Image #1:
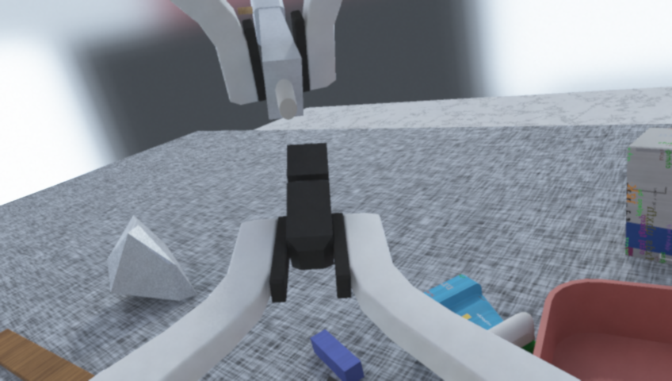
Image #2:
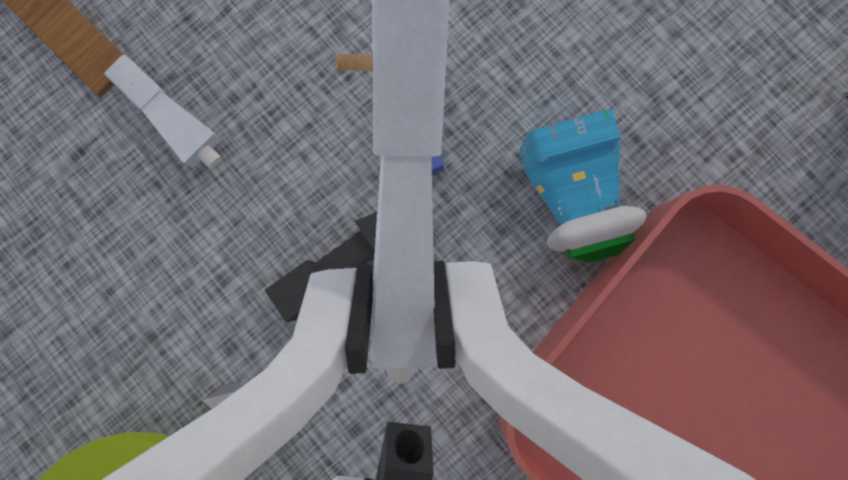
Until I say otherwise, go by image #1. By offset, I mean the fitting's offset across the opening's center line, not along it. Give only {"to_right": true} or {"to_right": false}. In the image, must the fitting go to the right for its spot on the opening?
{"to_right": true}

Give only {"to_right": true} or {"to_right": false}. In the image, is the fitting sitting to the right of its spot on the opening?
{"to_right": false}

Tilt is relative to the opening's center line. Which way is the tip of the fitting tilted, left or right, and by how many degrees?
Right, 8.0 degrees

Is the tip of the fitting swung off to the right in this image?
Yes.

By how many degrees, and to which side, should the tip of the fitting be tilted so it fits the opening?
8.0° to the left

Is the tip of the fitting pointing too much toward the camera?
Yes

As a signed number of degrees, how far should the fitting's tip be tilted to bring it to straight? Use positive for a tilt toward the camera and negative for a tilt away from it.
-2.7°
